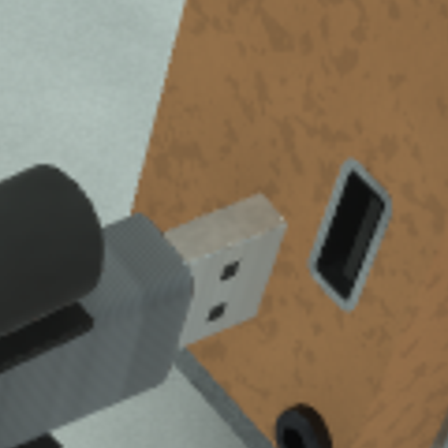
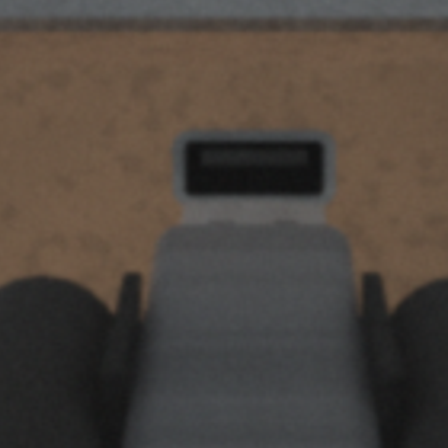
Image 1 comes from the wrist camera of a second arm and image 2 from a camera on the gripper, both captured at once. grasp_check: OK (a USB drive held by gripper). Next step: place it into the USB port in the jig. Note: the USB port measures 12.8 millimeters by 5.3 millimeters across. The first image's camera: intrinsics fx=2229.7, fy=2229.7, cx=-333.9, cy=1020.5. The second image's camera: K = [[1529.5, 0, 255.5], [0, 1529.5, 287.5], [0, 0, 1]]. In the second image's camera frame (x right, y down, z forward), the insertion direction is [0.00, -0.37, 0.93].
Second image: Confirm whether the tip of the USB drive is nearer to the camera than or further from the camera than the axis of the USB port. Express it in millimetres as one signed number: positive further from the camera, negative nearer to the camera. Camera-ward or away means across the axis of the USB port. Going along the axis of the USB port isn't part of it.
+2

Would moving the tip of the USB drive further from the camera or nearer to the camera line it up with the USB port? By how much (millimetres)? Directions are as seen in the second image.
2 mm nearer

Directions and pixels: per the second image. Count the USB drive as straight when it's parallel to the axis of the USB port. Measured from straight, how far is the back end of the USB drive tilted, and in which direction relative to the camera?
2.3°, away from the camera

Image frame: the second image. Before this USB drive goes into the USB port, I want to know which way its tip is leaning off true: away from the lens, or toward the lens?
Toward the lens

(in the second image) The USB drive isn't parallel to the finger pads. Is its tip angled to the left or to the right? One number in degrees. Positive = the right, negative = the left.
+0.3
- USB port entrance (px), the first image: (349, 236)
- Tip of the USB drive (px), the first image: (259, 255)
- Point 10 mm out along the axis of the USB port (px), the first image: (265, 276)
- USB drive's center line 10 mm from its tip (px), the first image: (171, 291)
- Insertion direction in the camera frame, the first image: [0.86, -0.45, 0.23]
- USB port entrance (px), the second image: (254, 169)
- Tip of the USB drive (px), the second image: (253, 225)
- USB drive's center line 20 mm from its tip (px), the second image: (252, 325)
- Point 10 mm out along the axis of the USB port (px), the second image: (254, 204)
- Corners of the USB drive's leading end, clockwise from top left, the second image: (183, 201), (324, 201), (323, 250), (184, 250)
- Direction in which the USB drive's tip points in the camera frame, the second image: [0.00, -0.40, 0.91]
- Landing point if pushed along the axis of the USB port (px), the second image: (253, 193)
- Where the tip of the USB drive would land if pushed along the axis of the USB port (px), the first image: (334, 220)
